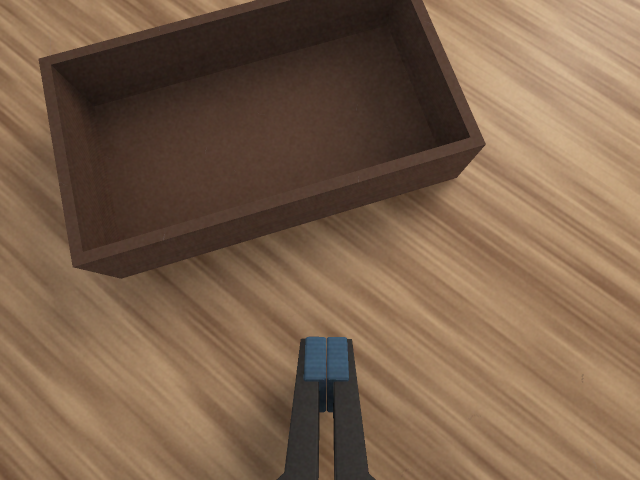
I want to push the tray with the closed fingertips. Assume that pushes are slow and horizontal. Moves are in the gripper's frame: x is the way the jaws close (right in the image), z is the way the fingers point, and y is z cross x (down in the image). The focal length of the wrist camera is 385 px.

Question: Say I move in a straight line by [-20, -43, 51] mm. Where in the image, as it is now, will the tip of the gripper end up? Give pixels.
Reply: [275, 175]

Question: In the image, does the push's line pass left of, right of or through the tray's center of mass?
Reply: Through it

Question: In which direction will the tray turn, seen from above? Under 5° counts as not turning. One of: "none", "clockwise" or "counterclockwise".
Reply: none
